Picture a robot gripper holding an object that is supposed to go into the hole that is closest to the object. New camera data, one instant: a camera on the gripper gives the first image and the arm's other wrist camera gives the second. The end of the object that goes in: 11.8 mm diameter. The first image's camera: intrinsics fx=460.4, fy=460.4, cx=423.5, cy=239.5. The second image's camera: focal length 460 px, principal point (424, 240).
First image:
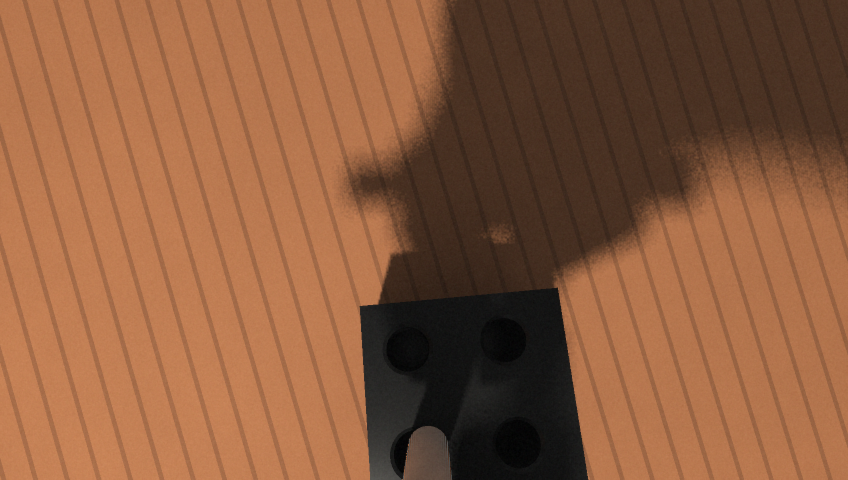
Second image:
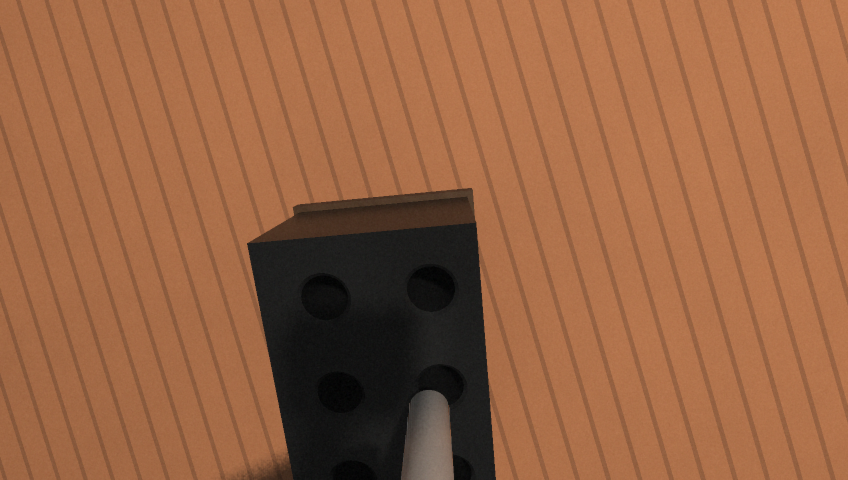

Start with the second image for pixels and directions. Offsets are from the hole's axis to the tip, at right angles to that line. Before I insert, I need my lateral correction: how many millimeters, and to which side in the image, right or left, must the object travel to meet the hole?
3.4 mm, right
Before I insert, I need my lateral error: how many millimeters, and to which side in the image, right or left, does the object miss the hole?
3.4 mm, left
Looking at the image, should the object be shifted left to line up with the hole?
No
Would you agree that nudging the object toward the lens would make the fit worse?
No
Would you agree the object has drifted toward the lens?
No
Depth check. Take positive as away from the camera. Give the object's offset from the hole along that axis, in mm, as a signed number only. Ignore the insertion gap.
+3.6
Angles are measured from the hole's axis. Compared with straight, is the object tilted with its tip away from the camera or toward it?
It's tilted with its tip away from the camera.
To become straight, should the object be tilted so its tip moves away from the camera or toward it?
It should be tilted so its tip moves toward the camera.
